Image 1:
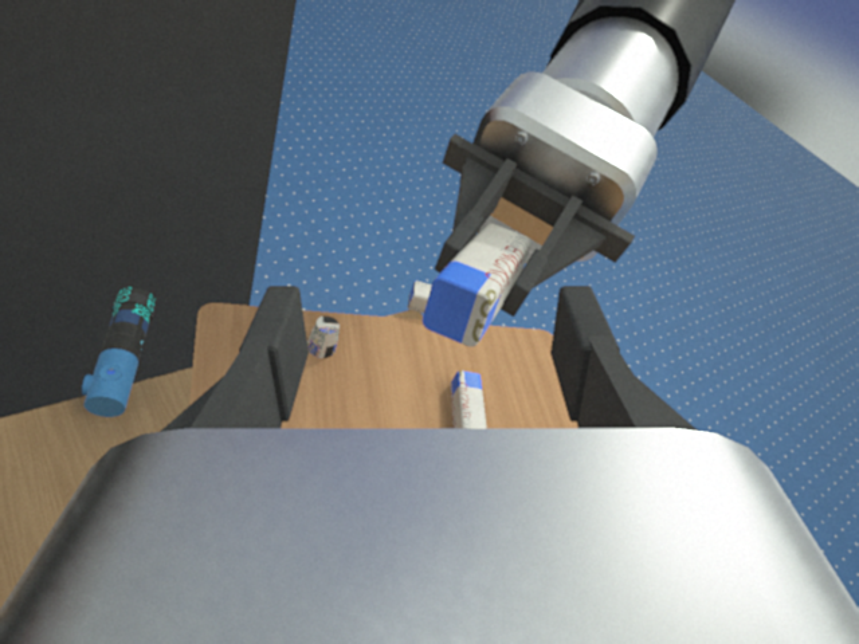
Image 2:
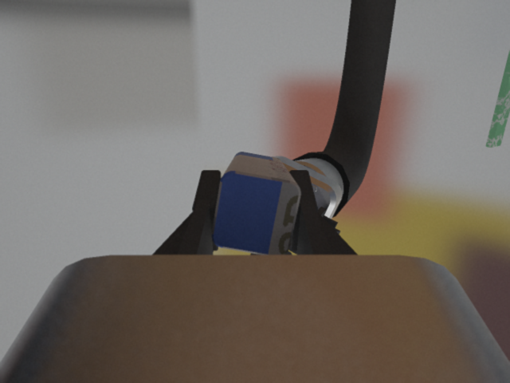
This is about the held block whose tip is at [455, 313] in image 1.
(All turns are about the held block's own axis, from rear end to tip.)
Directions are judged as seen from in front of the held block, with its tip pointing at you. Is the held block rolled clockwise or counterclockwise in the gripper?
Counterclockwise

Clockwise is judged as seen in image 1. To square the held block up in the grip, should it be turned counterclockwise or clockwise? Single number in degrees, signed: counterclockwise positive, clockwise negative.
-10
